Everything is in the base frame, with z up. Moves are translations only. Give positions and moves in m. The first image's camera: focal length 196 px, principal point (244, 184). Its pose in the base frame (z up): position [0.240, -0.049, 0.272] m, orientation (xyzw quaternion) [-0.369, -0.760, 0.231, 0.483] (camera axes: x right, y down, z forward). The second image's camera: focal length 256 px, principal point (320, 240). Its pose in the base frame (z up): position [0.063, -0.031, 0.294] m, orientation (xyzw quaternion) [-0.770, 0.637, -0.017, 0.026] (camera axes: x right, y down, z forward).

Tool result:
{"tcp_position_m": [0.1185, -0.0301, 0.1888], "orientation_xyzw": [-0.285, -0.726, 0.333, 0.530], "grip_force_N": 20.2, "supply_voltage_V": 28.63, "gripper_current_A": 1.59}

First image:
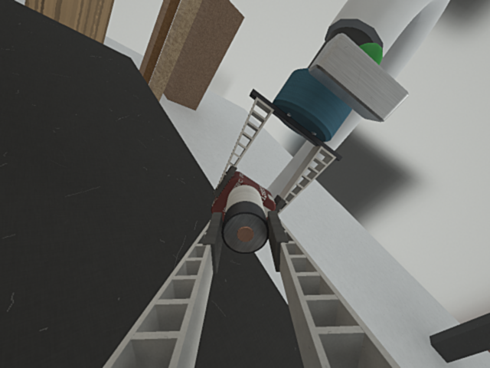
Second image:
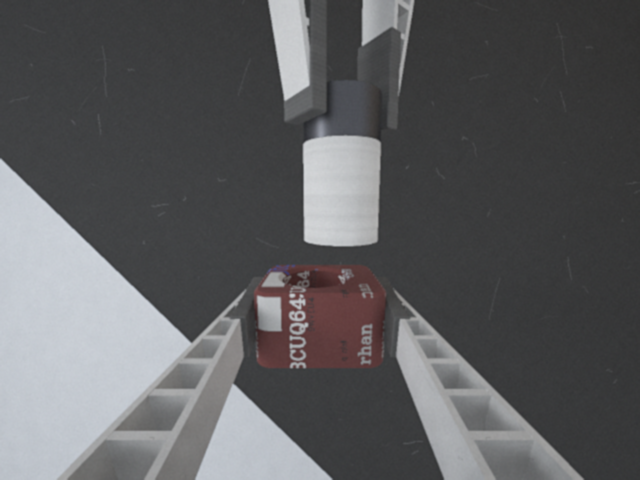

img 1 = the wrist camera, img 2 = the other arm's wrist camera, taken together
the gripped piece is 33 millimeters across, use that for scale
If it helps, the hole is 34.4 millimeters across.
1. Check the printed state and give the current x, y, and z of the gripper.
[0.1185, -0.0301, 0.1888]
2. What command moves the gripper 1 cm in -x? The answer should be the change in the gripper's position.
[-0.0100, 0.0000, 0.0000]
